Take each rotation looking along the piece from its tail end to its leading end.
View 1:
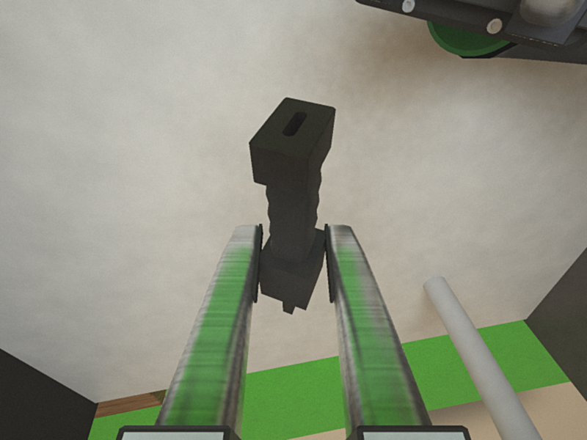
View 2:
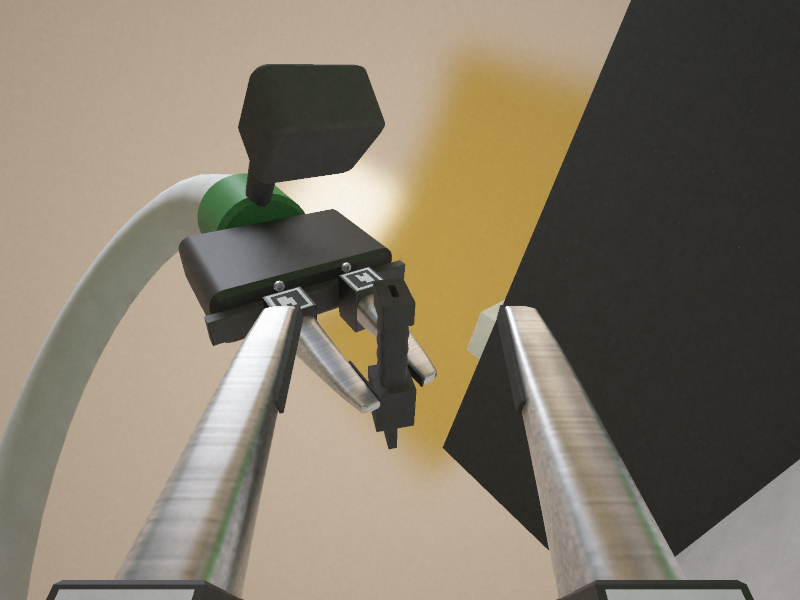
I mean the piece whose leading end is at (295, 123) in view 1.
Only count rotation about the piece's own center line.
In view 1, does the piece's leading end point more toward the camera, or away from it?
Toward
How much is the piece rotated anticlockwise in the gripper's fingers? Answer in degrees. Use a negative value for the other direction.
21
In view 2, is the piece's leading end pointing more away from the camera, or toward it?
Toward
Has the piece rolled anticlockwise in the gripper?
Yes
